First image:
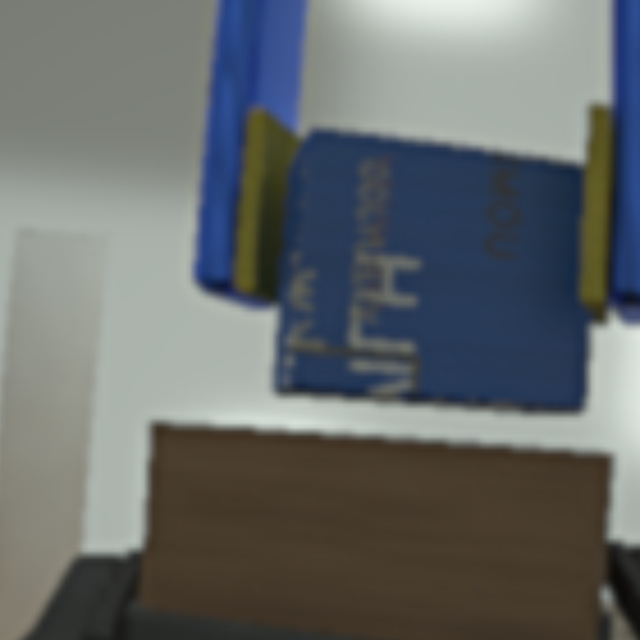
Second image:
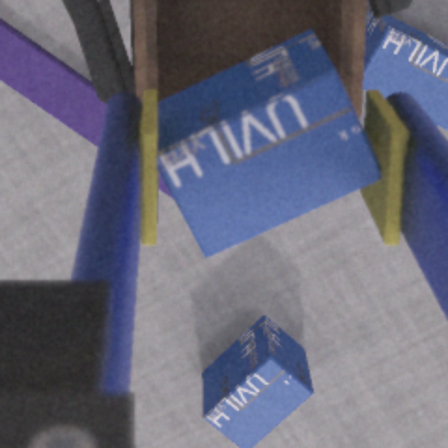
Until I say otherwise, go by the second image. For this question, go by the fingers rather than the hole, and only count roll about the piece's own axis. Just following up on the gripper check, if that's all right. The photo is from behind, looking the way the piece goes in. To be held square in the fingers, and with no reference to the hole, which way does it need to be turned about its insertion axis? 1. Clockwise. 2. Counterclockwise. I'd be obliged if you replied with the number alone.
1

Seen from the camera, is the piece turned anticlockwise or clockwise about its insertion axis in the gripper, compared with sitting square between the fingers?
Anticlockwise

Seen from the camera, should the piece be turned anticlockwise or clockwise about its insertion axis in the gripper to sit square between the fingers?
Clockwise

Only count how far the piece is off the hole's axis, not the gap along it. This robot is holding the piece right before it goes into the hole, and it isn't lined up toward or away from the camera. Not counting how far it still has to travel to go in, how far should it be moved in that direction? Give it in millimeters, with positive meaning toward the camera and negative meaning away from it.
+11.3 mm

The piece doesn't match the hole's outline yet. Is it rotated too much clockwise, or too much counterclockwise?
It's rotated too much counterclockwise.

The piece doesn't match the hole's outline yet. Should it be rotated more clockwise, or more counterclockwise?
It should be rotated more clockwise.
